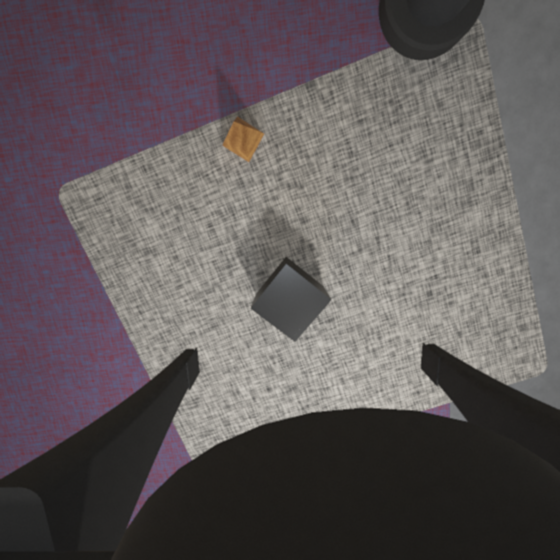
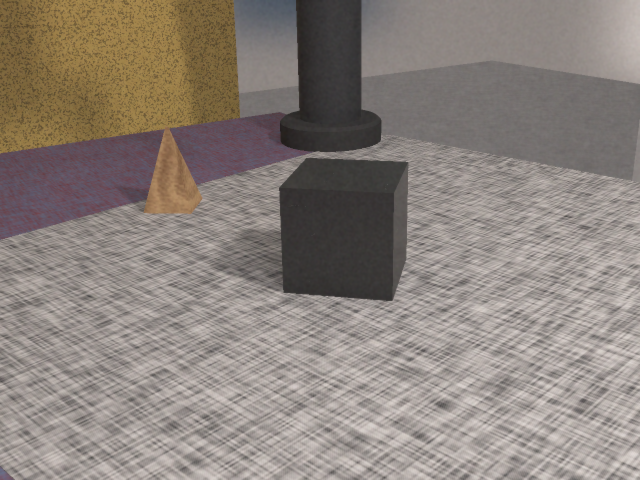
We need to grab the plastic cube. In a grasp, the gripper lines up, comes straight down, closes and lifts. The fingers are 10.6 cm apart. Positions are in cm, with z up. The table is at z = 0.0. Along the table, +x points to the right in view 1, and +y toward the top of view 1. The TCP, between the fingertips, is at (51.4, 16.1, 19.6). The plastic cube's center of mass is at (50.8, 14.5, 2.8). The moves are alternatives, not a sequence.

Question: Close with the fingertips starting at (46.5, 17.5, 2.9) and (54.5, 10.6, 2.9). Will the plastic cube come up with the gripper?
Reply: Yes

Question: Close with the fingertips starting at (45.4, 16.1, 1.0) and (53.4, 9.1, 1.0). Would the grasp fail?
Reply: No

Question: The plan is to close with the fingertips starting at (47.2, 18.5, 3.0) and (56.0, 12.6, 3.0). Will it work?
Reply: Yes.

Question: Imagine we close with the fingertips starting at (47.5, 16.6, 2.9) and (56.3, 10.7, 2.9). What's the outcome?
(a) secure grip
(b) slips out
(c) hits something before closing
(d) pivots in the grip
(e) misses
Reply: a

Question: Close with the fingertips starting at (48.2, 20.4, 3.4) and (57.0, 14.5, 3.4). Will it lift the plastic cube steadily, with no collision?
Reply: No.

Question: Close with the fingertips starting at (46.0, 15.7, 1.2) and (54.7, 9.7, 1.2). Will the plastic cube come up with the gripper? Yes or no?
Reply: Yes

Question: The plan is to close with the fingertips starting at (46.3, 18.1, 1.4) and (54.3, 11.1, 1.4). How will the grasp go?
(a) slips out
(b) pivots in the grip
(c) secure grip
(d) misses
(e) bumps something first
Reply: c
